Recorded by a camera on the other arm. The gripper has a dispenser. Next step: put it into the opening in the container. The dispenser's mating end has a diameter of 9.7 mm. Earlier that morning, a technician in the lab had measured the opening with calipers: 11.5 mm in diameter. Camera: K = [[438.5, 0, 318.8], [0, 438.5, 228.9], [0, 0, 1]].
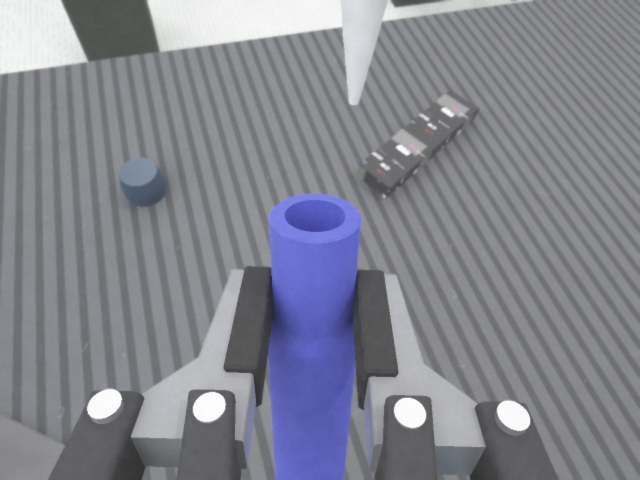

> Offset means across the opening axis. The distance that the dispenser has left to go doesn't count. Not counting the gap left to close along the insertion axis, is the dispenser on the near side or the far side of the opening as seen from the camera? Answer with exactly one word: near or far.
far

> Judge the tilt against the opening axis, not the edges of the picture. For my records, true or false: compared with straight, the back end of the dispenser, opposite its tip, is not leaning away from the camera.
True

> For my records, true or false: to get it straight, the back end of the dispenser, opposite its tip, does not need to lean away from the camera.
False

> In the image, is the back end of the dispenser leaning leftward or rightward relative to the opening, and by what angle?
Rightward, 2°

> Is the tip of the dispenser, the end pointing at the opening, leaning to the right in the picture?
No

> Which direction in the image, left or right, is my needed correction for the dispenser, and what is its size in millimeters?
Left, 6.4 mm
